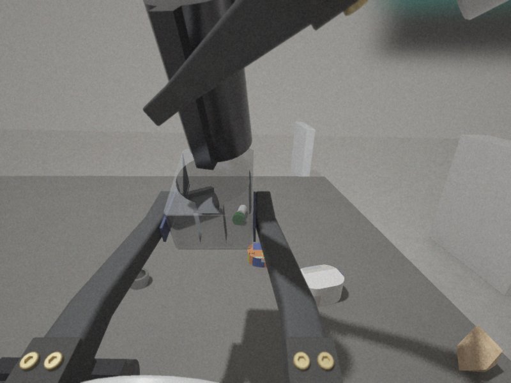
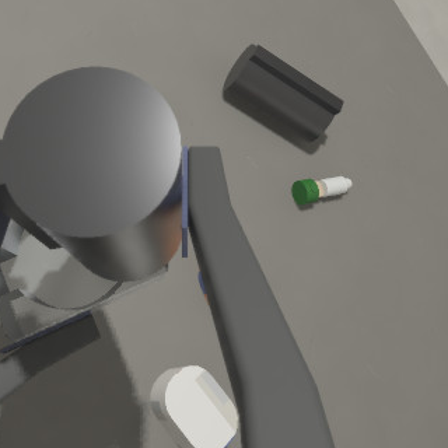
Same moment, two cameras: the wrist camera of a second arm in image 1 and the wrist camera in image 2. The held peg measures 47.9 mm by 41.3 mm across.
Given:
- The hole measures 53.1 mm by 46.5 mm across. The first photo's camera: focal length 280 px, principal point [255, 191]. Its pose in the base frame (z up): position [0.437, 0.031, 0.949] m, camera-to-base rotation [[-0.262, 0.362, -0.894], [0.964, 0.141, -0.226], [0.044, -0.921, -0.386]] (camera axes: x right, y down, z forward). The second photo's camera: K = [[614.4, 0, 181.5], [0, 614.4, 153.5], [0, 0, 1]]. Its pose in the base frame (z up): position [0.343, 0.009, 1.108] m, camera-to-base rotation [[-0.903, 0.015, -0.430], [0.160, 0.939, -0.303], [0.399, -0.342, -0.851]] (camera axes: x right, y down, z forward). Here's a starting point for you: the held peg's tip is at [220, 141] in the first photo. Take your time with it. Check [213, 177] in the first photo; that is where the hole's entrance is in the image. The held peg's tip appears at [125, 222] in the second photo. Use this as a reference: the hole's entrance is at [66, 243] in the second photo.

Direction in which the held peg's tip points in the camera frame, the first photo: [0.08, 0.69, 0.72]
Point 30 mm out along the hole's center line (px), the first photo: [208, 136]
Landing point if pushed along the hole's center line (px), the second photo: [126, 227]
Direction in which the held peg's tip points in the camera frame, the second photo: [0.01, 0.32, 0.95]

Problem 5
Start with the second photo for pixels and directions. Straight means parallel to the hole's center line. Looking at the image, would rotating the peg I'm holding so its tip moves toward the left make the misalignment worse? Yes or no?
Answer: No

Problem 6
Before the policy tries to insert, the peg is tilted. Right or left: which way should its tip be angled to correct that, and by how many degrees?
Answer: Left, 4 degrees

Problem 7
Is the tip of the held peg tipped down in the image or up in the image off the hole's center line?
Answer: Down

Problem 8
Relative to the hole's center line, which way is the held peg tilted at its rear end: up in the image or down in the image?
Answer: Up

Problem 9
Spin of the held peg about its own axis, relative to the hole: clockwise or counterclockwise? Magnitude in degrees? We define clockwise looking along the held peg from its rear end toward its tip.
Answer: Clockwise, 15°

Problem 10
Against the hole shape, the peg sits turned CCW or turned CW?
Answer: CW
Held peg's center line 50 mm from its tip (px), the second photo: [107, 184]
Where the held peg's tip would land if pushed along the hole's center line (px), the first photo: [222, 155]

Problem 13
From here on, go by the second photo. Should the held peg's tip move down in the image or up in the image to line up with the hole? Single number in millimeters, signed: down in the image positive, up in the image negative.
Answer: 6.1

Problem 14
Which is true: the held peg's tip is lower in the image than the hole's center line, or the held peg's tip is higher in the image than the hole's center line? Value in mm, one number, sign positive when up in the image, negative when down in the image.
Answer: 6.1
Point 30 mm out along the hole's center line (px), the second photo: [55, 232]

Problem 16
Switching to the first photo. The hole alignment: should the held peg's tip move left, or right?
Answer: Left

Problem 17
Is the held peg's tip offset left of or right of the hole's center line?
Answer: Right

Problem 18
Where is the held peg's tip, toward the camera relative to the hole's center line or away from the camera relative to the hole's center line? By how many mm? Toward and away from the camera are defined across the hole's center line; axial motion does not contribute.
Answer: Away, 21.5 mm

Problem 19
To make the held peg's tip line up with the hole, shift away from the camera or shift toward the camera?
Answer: Toward
